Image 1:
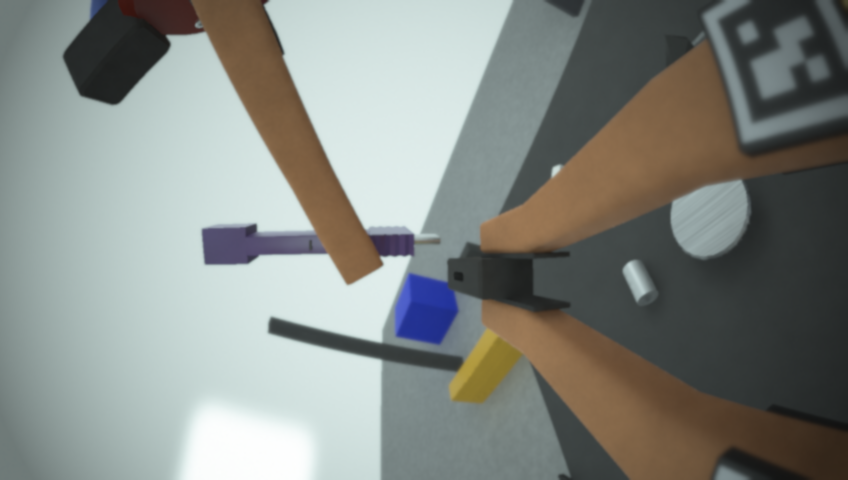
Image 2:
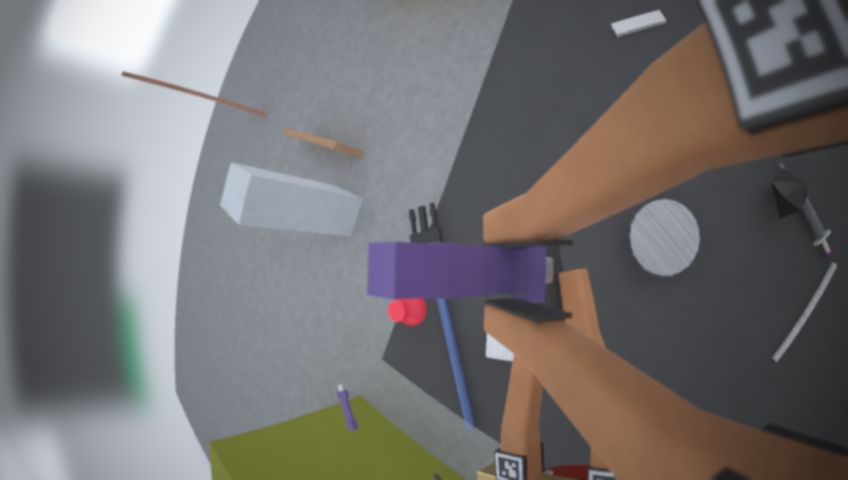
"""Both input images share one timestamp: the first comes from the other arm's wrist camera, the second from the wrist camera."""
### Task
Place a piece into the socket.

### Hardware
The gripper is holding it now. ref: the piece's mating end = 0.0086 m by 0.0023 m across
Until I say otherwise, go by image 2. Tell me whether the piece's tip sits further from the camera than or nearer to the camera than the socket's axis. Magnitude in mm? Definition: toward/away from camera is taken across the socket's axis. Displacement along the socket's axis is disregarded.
nearer, 11 mm

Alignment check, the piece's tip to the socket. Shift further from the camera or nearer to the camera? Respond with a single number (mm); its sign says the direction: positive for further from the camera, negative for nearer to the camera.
11

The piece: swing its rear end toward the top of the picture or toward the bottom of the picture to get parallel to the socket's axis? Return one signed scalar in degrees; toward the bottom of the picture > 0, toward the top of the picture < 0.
2

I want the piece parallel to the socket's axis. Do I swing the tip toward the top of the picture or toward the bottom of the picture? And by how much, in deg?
up, 2 degrees

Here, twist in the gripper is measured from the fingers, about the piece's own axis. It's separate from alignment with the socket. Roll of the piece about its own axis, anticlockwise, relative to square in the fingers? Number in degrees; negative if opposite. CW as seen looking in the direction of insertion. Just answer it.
0

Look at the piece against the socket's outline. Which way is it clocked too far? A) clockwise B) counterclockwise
A

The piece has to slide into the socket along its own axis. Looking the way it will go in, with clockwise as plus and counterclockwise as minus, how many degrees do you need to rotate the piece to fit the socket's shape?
-11°
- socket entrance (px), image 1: (458, 276)
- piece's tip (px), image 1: (437, 239)
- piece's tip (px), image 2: (550, 270)
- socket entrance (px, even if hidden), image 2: (532, 274)
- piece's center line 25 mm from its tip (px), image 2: (508, 270)
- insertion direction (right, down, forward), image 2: [0.77, 0.02, 0.64]
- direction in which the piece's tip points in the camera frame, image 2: [0.77, 0.07, 0.63]
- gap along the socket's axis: 6 mm
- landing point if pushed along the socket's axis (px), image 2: (558, 269)
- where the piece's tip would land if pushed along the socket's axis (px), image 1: (457, 238)
